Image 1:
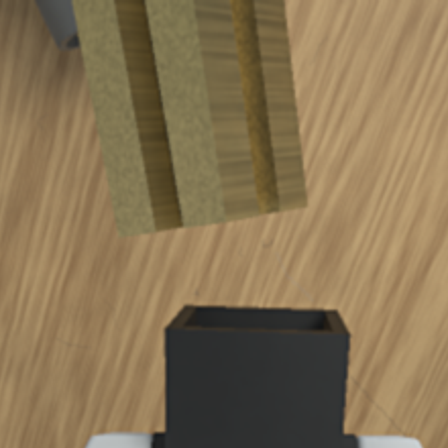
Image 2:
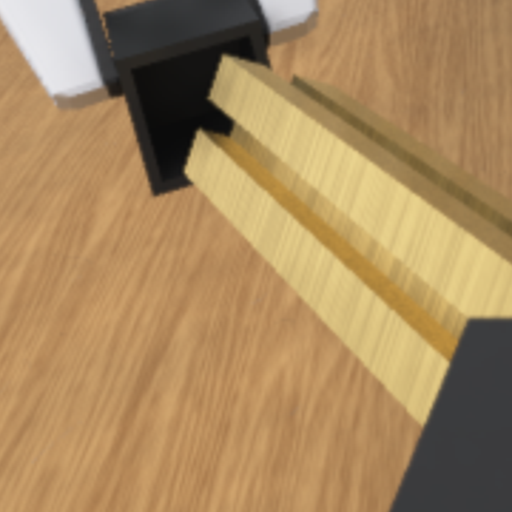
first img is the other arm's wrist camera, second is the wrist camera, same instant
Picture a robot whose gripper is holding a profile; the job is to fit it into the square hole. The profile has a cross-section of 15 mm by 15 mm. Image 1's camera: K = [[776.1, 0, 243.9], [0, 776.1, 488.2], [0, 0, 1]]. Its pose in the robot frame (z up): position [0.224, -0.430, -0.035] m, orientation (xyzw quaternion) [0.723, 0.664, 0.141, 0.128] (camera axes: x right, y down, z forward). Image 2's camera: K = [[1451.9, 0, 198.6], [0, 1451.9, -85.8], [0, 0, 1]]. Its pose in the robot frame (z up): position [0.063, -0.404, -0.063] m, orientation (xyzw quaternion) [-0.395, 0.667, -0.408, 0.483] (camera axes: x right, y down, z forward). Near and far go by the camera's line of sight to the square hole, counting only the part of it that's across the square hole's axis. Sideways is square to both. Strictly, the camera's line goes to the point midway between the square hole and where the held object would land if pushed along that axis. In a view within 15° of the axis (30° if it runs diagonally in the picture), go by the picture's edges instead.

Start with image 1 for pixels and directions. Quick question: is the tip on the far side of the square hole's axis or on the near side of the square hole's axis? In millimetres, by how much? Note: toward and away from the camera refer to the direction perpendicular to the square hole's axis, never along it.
Far side, 0.9 mm

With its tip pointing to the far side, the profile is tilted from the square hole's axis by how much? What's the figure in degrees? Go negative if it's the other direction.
0

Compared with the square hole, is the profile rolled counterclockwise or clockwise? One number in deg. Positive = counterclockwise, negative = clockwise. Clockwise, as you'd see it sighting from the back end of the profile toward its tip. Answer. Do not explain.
-34

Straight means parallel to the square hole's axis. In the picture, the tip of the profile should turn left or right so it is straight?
left

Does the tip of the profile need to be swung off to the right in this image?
No.

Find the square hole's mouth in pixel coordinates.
(259, 318)

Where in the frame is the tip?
(214, 222)

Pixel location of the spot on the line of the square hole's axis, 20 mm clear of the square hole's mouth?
(265, 123)

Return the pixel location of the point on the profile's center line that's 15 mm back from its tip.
(190, 70)

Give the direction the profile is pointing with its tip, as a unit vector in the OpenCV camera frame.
[0.15, 0.93, 0.34]

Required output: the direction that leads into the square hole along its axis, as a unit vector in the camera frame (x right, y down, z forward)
[-0.03, 0.94, 0.35]

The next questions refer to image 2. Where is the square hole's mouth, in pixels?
(205, 108)

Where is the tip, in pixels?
(259, 128)

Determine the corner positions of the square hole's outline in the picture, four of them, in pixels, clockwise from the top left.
(130, 69), (249, 34), (279, 147), (162, 182)

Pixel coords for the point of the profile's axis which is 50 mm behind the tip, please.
(448, 284)

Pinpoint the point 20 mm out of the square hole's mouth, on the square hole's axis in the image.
(229, 164)

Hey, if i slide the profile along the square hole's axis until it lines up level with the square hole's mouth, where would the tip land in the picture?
(246, 102)

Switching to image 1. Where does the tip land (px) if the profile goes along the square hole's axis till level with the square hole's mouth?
(213, 315)

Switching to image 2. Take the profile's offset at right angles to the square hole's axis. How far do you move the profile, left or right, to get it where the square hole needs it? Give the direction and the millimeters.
5.1 mm left
